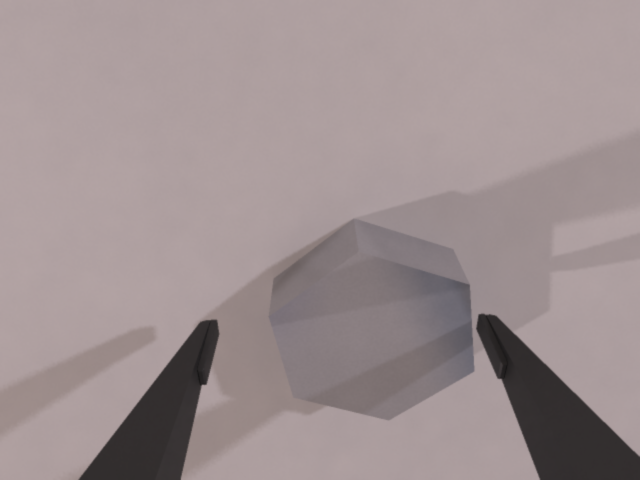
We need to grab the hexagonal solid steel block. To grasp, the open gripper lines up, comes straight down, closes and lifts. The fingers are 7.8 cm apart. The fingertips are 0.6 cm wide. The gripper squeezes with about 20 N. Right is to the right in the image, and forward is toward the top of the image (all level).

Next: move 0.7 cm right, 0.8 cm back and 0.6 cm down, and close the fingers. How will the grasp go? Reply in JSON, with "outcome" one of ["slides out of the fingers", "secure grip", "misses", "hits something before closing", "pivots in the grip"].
{"outcome": "secure grip"}
